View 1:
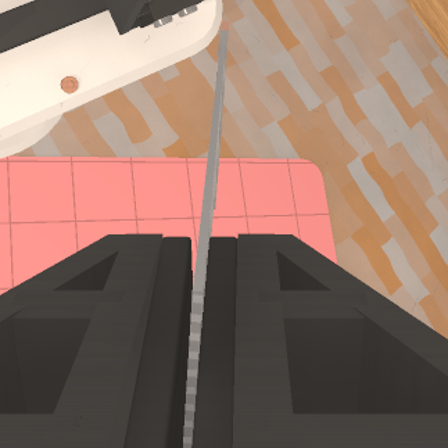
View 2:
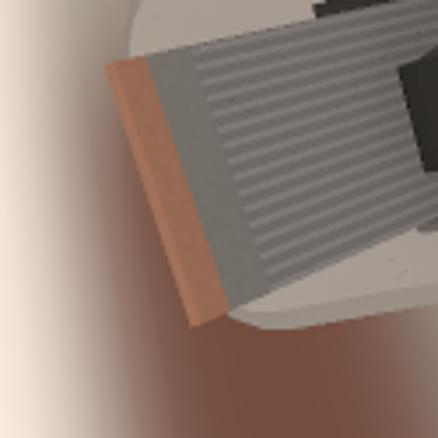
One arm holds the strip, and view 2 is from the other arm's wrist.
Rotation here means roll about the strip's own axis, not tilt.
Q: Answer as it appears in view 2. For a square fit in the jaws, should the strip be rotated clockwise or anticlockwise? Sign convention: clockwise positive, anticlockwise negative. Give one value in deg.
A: 5
